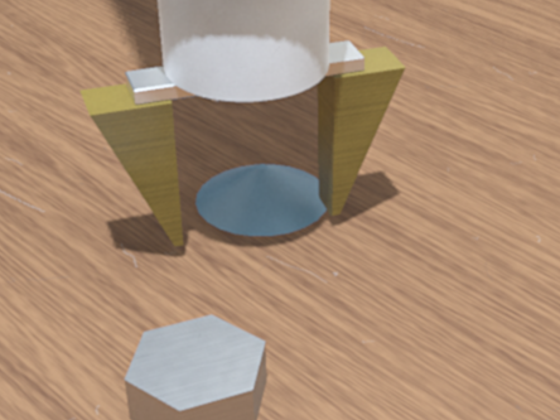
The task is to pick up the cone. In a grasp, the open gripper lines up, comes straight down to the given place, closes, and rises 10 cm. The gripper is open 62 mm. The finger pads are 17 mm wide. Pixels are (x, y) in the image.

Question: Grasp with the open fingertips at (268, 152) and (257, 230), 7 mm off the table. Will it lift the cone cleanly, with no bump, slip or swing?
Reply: No.
